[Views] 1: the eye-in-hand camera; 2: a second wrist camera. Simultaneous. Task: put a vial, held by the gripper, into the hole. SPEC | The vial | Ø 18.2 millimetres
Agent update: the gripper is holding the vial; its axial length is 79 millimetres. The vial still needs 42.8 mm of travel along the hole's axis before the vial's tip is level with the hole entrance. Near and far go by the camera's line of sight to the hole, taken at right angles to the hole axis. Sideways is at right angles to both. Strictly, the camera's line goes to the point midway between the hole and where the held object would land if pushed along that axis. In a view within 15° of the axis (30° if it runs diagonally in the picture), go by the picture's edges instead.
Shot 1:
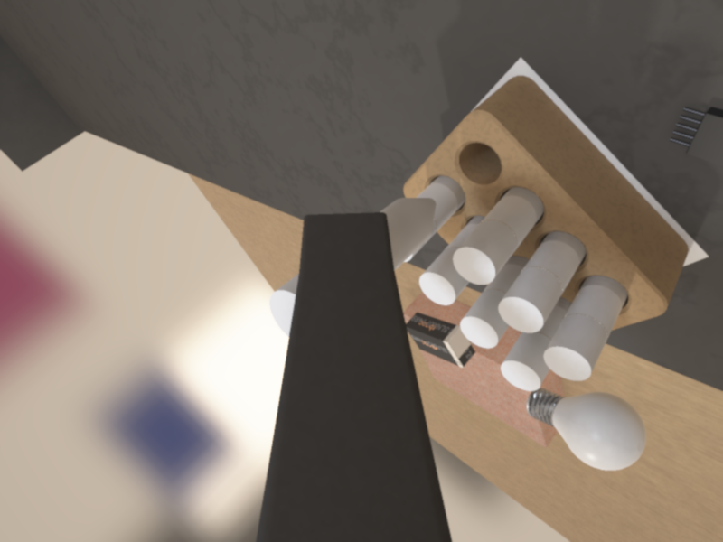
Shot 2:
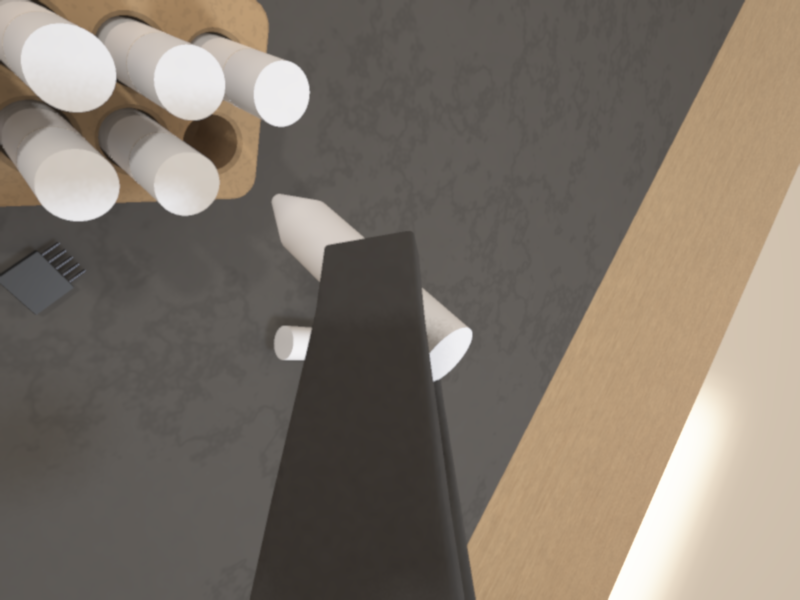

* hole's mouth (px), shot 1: (478, 165)
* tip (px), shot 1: (430, 203)
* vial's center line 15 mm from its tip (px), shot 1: (411, 219)
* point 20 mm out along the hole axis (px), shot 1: (456, 187)
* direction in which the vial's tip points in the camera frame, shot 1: [0.56, -0.49, 0.67]
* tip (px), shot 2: (277, 200)
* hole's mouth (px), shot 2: (212, 144)
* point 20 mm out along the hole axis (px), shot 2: (238, 160)
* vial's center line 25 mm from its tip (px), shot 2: (321, 241)
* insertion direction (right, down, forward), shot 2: [-0.65, -0.46, 0.60]
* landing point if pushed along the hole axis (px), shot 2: (219, 160)
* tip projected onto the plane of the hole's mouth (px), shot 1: (481, 153)
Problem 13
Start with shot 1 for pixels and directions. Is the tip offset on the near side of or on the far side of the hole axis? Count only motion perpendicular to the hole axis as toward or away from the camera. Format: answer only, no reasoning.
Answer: near side
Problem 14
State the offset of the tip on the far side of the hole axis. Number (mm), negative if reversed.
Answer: -6.0
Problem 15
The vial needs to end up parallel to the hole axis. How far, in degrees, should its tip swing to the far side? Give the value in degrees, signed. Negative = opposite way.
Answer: -9
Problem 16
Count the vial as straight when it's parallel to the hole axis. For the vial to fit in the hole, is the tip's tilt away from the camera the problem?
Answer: Yes
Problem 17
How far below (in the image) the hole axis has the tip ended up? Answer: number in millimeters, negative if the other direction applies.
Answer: -2.7
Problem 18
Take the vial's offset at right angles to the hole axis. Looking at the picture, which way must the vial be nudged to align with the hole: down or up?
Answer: Down
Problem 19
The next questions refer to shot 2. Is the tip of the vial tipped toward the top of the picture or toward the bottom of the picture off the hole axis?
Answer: up
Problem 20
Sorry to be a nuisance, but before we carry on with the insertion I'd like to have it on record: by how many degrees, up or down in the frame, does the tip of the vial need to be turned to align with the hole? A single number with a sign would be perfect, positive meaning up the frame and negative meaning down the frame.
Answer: -9°
